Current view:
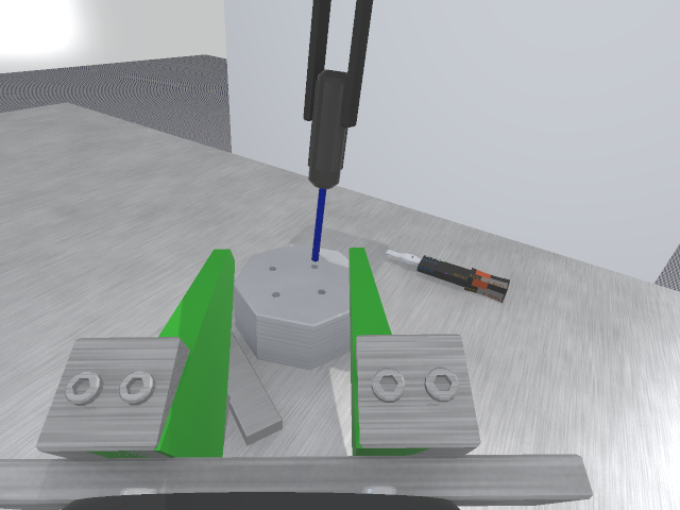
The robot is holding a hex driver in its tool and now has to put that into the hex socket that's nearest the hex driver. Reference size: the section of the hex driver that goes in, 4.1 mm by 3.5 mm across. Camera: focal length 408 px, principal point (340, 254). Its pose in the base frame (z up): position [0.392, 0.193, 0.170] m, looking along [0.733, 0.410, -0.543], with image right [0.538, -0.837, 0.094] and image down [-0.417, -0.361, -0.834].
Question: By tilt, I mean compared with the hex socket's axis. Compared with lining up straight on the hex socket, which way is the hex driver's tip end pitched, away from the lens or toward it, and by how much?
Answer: Toward the lens, 9°

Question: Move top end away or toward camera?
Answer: toward

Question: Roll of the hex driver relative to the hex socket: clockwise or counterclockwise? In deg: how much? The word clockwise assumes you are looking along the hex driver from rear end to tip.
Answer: Can't tell exactly from this view: probably between 24° clockwise and 36° counterclockwise. I'd look again from closer, or from another side.

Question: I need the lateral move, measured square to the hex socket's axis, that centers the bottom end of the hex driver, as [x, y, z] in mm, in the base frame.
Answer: [-0.9, -0.5, 0.0]

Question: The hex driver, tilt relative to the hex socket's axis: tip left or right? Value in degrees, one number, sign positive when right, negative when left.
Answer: -2

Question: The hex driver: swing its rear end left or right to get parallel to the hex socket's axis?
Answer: Left

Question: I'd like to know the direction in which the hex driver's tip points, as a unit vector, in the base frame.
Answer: [-0.15, -0.05, -0.99]

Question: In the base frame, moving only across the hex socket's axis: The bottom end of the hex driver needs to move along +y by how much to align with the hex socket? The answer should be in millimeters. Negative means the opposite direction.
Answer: -0.5

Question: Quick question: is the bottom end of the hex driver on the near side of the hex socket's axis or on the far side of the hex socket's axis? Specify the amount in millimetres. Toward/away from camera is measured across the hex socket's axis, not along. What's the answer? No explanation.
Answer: Far side, 1.1 mm

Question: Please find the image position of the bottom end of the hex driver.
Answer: (314, 260)

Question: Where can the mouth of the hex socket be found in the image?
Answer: (314, 266)

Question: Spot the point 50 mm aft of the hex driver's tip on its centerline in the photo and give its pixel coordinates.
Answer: (324, 174)

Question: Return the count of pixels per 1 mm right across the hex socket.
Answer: 1.7

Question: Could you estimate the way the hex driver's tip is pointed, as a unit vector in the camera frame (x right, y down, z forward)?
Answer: [-0.12, 0.90, 0.41]

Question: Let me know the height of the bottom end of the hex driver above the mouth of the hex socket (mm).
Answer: 3.4 mm

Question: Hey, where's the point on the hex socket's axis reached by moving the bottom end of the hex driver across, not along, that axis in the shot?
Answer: (314, 261)

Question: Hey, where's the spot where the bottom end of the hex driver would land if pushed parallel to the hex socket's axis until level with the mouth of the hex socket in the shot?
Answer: (314, 265)

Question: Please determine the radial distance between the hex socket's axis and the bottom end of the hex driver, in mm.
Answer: 1.1 mm
